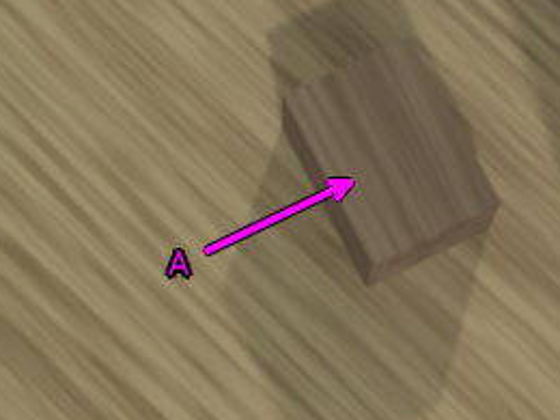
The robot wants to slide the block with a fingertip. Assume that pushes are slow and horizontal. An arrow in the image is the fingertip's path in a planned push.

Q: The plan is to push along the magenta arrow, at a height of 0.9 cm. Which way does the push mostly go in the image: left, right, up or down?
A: right

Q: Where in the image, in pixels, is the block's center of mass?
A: [387, 163]

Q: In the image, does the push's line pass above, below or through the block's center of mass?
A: Through it

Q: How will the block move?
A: It slides along with almost no turn.
